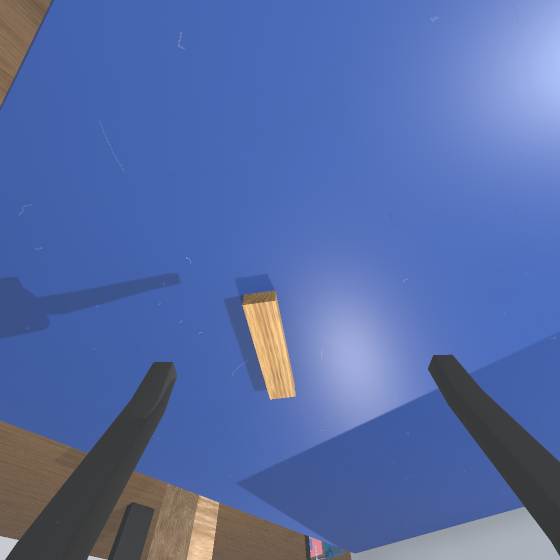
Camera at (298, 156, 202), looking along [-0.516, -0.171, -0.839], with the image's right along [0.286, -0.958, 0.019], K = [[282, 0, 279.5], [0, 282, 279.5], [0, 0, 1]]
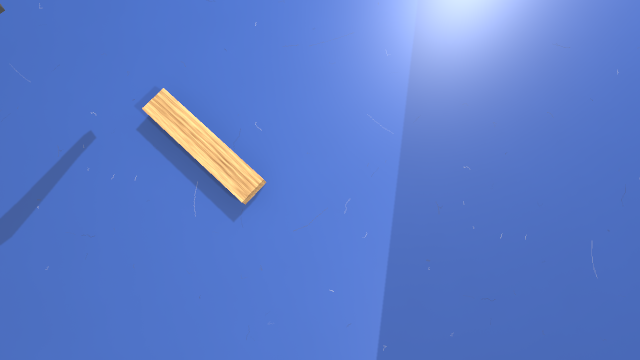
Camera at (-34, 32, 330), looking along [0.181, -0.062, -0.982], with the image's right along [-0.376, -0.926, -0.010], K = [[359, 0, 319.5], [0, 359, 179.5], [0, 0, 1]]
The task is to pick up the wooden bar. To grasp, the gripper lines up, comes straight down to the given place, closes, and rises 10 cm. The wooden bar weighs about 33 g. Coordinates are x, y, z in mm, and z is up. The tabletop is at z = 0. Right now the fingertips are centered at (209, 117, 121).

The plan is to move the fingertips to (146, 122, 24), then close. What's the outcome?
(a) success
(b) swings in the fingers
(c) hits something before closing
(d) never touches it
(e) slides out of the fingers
d

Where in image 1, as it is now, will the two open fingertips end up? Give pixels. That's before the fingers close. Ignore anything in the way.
(196, 321) and (328, 318)

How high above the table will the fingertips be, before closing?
24 mm

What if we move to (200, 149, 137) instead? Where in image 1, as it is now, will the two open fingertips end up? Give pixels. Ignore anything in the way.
(74, 403) and (363, 395)

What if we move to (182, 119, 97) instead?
(180, 364) and (380, 359)

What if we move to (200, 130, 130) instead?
(135, 395) and (402, 388)
